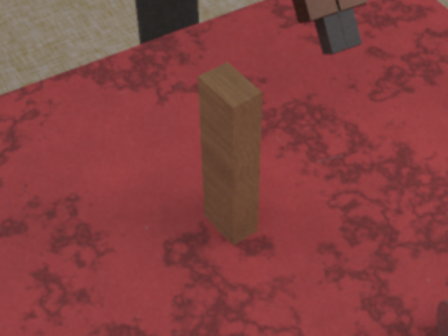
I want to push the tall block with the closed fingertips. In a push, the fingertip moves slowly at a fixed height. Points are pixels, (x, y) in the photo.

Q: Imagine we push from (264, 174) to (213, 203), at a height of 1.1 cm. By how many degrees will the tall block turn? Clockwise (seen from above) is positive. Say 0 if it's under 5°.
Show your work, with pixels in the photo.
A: In the photo, it goes mostly left.
The center of mass is at (230, 159). Projected to the push's height, it's at (230, 211).
The push's line passes above the center of mass.
Pushing left, above the center of mass, turns it counterclockwise.
Answer: -60
